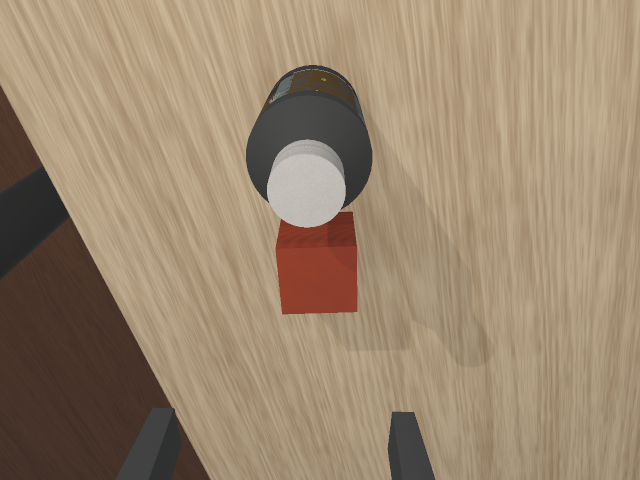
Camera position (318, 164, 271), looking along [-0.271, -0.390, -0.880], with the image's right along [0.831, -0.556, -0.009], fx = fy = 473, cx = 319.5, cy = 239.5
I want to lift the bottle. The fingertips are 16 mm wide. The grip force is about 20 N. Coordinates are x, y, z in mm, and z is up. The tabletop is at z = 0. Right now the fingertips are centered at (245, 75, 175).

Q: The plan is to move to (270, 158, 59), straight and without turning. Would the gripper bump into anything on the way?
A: Yes.

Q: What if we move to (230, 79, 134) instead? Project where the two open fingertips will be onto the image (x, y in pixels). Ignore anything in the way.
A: (170, 344) and (335, 347)

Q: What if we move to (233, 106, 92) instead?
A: (160, 235) and (305, 238)

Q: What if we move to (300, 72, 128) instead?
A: (336, 260) and (512, 263)

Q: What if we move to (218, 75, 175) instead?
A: (112, 460) and (313, 464)

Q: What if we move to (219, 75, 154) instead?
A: (139, 404) and (317, 407)

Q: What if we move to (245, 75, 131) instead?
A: (210, 331) and (375, 333)

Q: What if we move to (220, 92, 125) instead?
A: (135, 319) and (295, 322)

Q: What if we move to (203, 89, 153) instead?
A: (77, 396) and (255, 399)
